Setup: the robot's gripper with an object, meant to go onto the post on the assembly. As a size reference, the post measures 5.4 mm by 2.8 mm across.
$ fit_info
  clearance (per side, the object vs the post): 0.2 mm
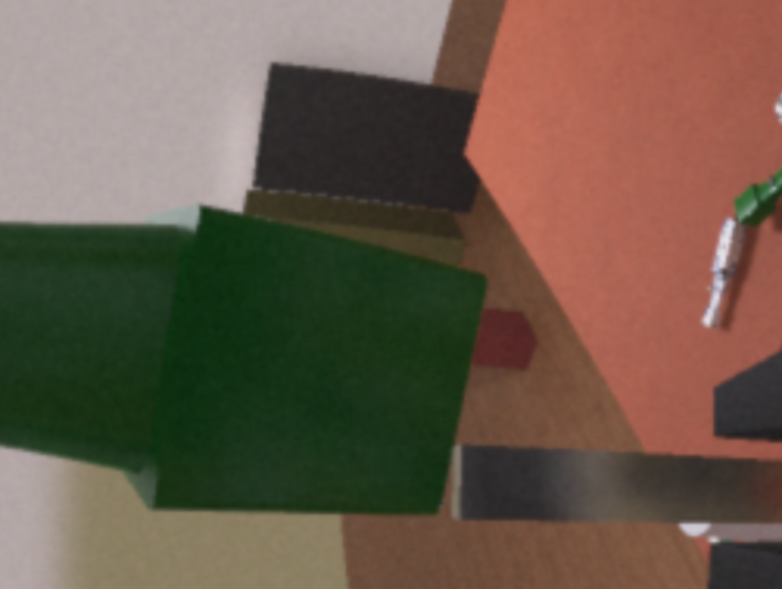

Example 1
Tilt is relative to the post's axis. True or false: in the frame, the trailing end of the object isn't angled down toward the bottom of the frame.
True

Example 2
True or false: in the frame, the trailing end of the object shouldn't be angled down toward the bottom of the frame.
False

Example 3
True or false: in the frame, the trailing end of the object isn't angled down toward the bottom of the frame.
True

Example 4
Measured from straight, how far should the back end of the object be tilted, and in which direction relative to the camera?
26°, away from the camera

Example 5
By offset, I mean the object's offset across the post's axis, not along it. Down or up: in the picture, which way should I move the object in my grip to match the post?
down

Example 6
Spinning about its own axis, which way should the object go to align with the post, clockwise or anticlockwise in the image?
It should go anticlockwise.
